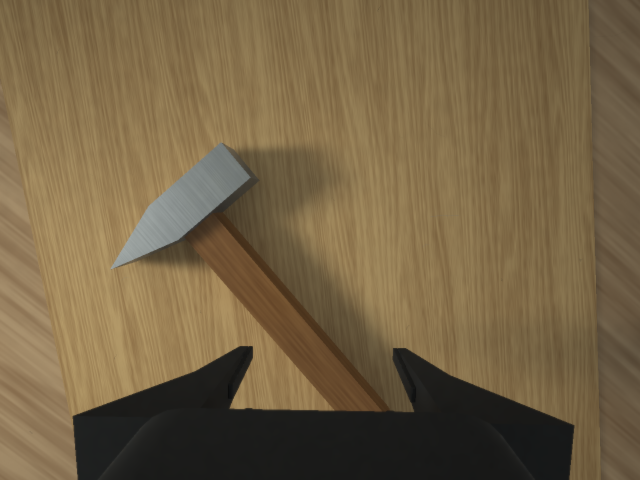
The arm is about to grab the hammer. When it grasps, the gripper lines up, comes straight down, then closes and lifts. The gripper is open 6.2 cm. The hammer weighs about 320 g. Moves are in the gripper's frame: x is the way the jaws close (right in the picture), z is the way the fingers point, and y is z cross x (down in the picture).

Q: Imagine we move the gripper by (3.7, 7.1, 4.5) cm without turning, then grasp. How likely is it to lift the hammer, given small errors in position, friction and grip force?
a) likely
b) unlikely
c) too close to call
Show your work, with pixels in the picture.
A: Open fingertips: (333, 433) and (437, 435)
Their height above the table: 0.8 cm
Way in: clear.
The fingers overlap it by 0.9 cm from their tips.
They only catch its edge, so the first finger pushes it aside.
Answer: b

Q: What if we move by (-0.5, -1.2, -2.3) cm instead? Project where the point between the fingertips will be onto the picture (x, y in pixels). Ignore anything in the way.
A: (309, 350)

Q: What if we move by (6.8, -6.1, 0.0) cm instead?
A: (484, 216)
